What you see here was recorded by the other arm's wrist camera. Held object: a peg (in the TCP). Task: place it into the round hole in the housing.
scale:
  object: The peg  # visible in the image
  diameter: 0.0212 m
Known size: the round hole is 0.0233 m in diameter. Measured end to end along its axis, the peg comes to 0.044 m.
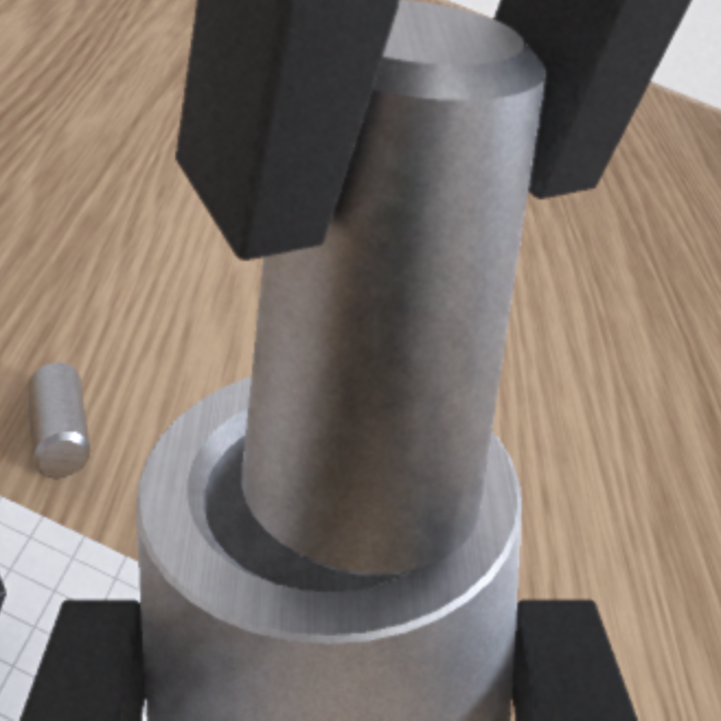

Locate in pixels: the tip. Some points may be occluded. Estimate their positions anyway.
[358, 503]
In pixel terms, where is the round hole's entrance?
[328, 479]
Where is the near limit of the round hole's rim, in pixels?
[326, 577]
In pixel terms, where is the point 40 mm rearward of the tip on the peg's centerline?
[411, 77]
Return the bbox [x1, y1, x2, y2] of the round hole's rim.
[203, 399, 453, 576]
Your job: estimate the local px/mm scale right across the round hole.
10.7
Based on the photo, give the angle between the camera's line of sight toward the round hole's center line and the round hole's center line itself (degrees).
49.9 degrees
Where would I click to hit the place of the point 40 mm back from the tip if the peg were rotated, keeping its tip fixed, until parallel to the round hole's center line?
[361, 83]
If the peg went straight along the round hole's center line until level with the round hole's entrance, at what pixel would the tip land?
[358, 520]
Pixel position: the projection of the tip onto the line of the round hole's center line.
[328, 462]
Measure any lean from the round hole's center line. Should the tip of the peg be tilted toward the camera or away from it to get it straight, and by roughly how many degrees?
Away from the camera, 3.0°
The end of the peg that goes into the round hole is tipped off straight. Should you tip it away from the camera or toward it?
away
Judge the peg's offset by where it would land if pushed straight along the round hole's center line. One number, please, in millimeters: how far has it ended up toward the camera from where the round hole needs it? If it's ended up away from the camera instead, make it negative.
+5 mm
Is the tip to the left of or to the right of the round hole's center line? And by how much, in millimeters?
Right, 3 mm
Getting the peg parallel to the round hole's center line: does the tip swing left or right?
Right
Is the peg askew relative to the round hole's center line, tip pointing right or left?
Left
